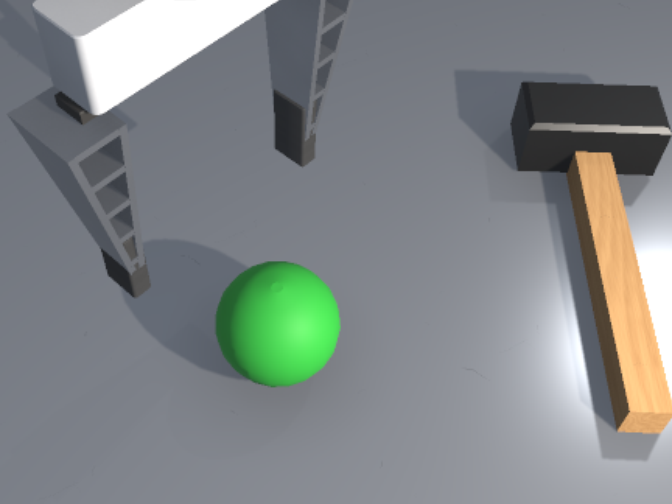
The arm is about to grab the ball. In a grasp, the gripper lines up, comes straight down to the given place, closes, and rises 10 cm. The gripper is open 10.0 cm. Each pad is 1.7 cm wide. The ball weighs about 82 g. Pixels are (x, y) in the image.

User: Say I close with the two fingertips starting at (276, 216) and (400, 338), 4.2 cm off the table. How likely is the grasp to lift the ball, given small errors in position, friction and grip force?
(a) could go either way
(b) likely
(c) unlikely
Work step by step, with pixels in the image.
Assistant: Way in: clear.
The fingers overlap it by 0.1 cm from their tips.
They meet a corner or a slope.
That's too steep for friction to hold.
Answer: c
